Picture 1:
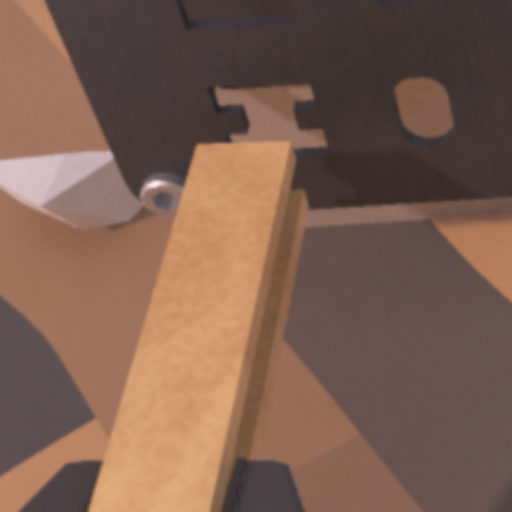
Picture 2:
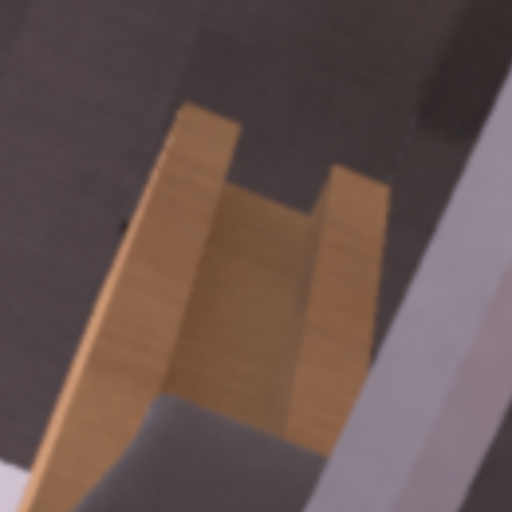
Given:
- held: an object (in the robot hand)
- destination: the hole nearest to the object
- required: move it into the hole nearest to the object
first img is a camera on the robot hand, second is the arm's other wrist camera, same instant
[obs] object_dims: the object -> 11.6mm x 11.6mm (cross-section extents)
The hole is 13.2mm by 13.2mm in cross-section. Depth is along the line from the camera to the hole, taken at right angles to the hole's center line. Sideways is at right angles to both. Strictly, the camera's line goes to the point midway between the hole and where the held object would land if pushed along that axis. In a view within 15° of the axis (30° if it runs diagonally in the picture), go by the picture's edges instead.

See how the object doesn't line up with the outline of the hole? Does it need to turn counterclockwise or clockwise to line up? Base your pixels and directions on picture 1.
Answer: counterclockwise

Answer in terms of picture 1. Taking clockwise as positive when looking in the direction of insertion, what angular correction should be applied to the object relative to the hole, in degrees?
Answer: -2°
